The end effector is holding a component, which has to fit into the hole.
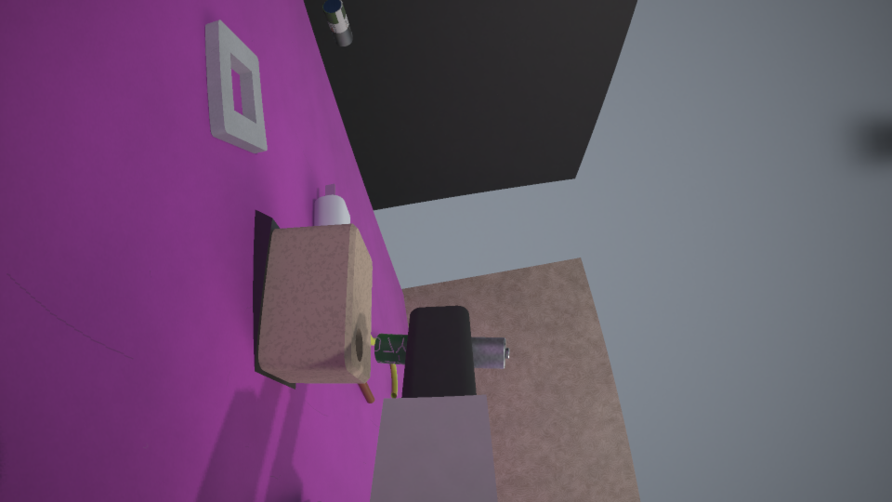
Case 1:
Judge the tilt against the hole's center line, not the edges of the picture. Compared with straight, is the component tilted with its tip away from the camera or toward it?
It's tilted with its tip away from the camera.
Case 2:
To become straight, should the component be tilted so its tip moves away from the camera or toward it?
It should be tilted so its tip moves toward the camera.
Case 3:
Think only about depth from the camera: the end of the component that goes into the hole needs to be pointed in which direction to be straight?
Toward the camera
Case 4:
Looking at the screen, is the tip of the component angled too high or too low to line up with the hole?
Too high
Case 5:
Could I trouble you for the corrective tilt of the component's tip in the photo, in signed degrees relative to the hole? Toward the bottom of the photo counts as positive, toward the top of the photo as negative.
+5°
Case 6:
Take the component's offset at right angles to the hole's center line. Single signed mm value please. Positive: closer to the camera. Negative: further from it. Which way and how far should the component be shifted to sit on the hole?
-4.6
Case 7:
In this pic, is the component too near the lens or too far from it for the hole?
Too near
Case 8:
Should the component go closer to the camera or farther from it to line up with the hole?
Farther
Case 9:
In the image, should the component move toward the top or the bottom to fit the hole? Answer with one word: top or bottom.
top
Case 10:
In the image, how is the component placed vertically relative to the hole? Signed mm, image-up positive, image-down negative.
-1.3 mm
